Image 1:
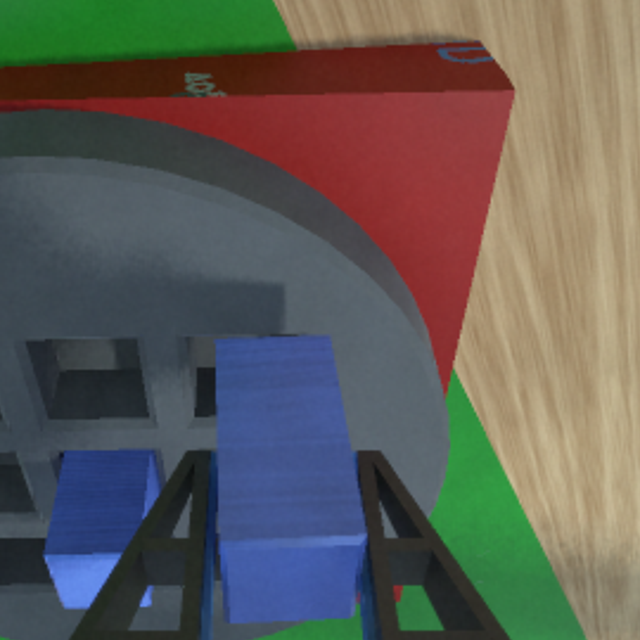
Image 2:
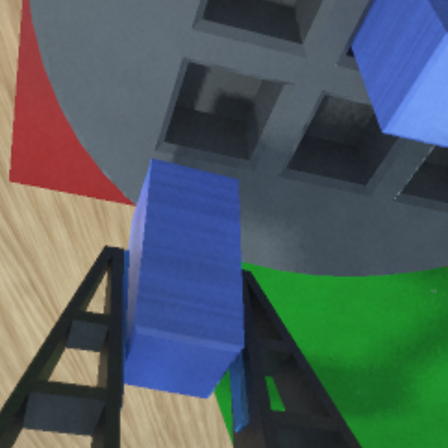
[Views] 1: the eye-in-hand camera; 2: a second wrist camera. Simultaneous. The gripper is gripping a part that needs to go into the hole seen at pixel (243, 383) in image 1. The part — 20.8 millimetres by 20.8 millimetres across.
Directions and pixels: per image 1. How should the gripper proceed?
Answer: Move the part 0.6 cm to the left and 1.4 cm away from the viewer. Then guide it straight in.
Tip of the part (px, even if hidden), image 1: [271, 378]
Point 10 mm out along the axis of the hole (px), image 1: [243, 415]
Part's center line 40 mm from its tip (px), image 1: [287, 543]
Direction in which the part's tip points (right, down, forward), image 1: [-0.05, -0.73, 0.68]
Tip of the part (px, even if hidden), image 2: [183, 197]
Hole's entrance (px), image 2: [221, 119]
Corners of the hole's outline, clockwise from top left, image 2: [188, 66], [285, 89], [250, 165], [163, 146]
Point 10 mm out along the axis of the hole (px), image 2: [223, 144]
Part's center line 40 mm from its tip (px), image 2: [176, 333]
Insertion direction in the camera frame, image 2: [0.02, -0.76, 0.65]
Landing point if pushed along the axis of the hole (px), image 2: [182, 159]
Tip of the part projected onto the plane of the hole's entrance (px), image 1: [269, 329]
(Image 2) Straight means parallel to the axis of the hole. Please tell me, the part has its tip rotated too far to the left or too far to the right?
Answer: Too far to the right.
